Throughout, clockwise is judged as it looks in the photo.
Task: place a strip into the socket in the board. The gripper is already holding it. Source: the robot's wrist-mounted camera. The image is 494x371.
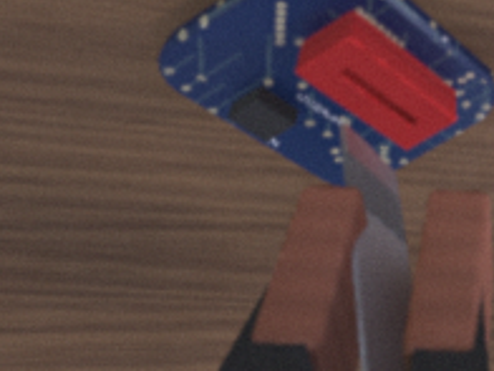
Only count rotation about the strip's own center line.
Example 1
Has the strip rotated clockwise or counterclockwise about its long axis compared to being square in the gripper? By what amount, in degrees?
counterclockwise, 21 degrees
